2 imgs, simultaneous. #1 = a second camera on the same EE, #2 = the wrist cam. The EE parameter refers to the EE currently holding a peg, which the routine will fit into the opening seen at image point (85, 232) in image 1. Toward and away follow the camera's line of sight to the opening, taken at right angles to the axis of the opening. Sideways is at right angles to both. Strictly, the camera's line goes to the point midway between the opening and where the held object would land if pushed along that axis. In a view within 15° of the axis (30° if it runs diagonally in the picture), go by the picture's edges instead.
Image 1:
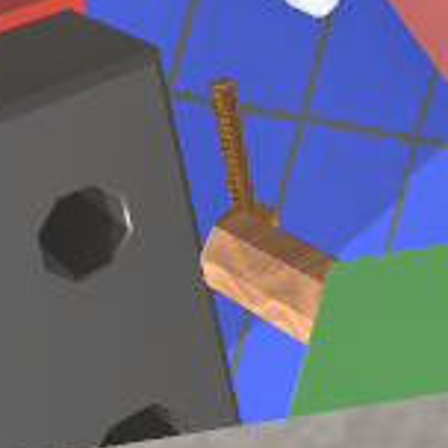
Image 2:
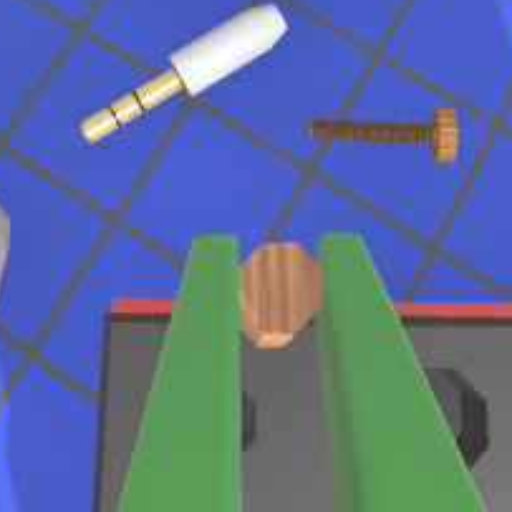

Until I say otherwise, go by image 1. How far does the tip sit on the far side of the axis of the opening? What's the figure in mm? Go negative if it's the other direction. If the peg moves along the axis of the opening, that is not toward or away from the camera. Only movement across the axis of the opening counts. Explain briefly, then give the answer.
Tip at (234, 251), opening at (85, 232)
Gap along the axis ≈ 8.0 mm
Pushed straight in, it lands at (207, 233)
Its miss has a component of 99.1 px away from the camera
Scale that way ≈ 5.87 px/mm
Offset = 99.1 / 5.87 = 16.9 mm
Answer: 16.9

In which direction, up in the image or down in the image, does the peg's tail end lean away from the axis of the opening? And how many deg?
Up, 3 degrees

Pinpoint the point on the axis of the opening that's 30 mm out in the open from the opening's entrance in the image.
(188, 314)

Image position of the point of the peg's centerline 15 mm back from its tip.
(297, 286)

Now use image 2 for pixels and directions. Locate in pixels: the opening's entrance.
(218, 420)

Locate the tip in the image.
(269, 312)

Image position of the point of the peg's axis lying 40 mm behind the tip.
(278, 291)

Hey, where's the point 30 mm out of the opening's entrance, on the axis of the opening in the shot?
(213, 441)

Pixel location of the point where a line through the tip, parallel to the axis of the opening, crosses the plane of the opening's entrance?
(268, 311)

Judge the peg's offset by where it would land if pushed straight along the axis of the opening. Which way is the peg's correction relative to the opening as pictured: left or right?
Left

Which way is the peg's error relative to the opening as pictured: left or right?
Right

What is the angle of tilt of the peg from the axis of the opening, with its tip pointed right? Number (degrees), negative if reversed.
-1
